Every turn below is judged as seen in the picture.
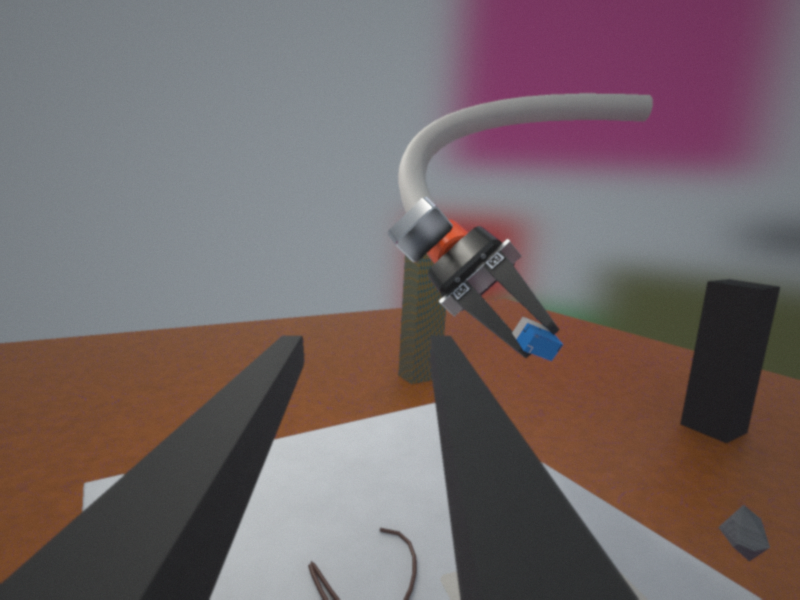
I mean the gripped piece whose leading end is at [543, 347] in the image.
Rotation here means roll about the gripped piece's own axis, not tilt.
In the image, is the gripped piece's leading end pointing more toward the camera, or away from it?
toward
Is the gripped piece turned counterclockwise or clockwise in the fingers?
counterclockwise
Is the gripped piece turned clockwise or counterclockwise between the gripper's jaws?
counterclockwise
